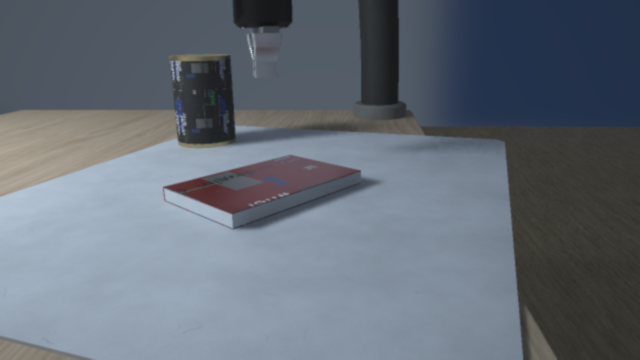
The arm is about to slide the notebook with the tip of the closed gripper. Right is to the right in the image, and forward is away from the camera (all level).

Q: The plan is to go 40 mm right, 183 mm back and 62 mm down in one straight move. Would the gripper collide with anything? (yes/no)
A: no
